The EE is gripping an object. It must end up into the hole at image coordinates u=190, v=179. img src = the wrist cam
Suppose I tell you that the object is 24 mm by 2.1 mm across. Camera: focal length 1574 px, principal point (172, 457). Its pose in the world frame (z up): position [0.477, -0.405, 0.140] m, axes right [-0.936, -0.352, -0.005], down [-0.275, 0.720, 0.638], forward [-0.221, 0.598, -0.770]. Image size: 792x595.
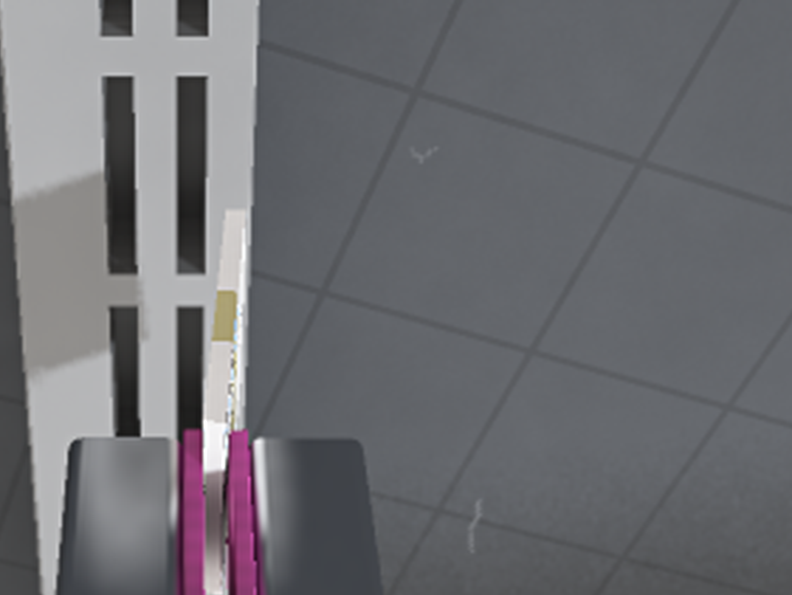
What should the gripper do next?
Swing the object's tail end 5° to the right and 6° nearer to the camera, pivoting on its leading end. Move the object 0.4 cm to the left and 0.7 cm nearer to the camera. Then guide it straight in.
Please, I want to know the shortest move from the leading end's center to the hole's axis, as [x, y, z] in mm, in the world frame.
[6.7, -4.5, 0.0]
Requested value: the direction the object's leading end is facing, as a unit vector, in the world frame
[-0.04, -0.12, -0.99]
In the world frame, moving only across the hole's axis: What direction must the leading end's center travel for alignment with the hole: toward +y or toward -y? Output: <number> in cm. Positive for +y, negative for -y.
-0.5
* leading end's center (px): (233, 298)
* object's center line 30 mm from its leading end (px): (214, 499)
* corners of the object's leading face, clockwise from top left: (226, 208), (246, 209), (240, 380), (222, 379)
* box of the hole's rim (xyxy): [175, 75, 207, 274]
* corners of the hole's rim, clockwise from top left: (175, 75), (207, 76), (205, 274), (175, 274)
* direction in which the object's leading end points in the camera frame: [0.09, -0.71, 0.70]
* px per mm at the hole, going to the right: 8.8
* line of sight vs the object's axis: 40°
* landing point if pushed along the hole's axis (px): (230, 229)
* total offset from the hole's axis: 0.8 cm
